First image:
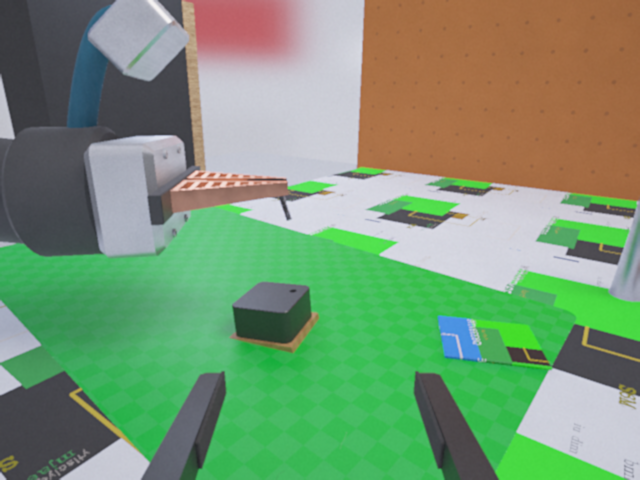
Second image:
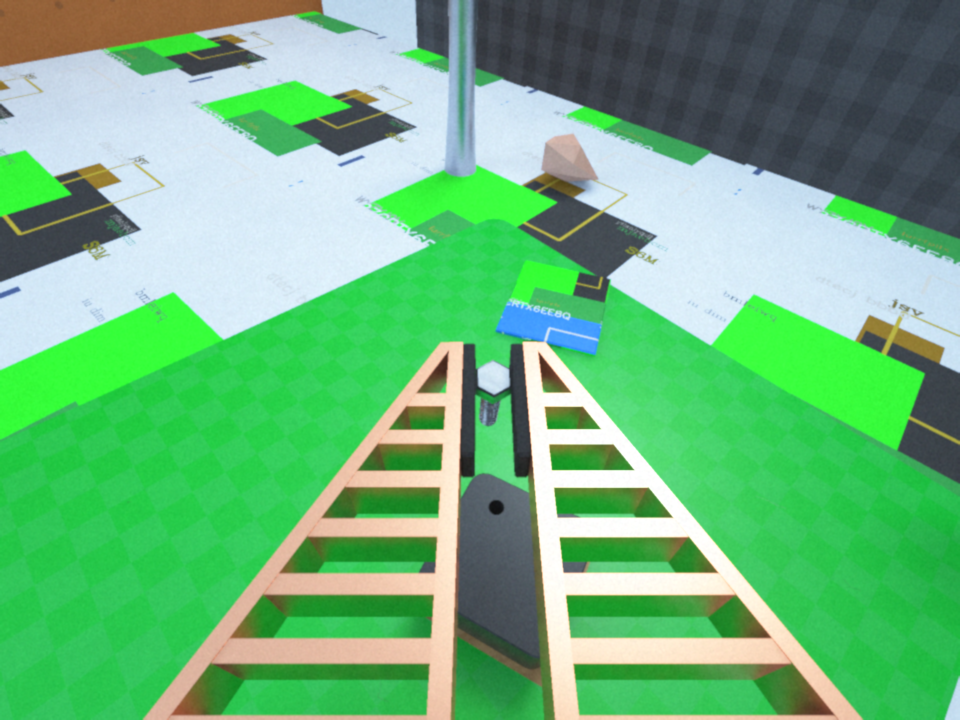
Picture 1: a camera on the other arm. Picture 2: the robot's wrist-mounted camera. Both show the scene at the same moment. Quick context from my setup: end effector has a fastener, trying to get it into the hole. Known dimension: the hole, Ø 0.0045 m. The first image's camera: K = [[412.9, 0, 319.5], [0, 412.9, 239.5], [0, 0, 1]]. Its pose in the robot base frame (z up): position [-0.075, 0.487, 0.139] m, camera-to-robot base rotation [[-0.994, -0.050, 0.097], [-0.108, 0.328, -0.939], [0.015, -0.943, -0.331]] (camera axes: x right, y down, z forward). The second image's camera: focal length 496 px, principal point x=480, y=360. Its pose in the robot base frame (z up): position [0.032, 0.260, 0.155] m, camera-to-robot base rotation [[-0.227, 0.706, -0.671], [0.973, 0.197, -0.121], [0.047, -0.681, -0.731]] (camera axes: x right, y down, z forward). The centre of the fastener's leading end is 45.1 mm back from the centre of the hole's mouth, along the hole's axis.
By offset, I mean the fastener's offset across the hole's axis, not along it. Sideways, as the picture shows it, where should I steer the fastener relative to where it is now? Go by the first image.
Further left

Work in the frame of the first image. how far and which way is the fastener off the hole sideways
1.8 mm right

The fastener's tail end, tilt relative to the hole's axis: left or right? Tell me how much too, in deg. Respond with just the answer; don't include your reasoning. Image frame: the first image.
14° left

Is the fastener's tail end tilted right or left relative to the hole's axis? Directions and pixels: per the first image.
left

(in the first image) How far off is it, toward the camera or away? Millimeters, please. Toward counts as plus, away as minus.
-3.2 mm

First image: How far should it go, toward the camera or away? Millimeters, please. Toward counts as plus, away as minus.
+3.2 mm
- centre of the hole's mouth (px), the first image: x=293, y=290
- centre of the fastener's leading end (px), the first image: x=289, y=219
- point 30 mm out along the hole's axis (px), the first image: x=288, y=245
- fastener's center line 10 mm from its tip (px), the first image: x=283, y=204
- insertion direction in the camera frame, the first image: [0.07, 0.95, 0.30]
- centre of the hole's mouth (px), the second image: x=496, y=507
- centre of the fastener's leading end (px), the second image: x=488, y=417
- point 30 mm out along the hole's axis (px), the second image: x=500, y=458
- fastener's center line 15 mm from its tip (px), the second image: x=491, y=393
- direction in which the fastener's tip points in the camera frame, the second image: [-0.03, 0.42, 0.91]
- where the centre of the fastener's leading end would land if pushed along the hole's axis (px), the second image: x=485, y=500
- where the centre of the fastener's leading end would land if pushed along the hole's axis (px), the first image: x=295, y=288
